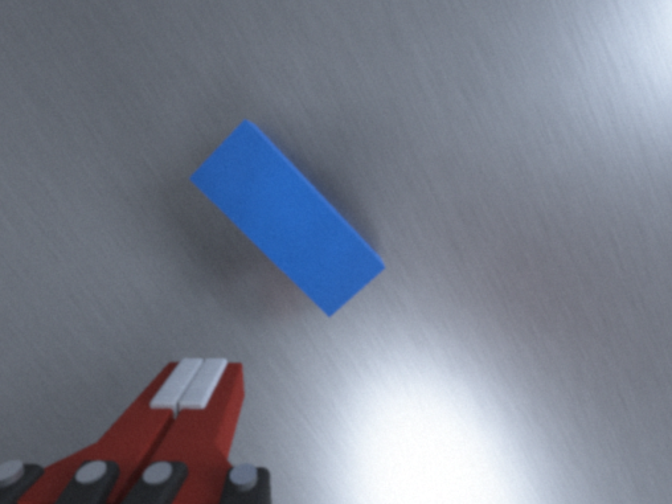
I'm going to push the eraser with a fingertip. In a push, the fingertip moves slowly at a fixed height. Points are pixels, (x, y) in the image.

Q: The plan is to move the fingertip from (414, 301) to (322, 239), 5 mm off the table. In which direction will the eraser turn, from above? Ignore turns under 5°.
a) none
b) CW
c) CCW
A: a
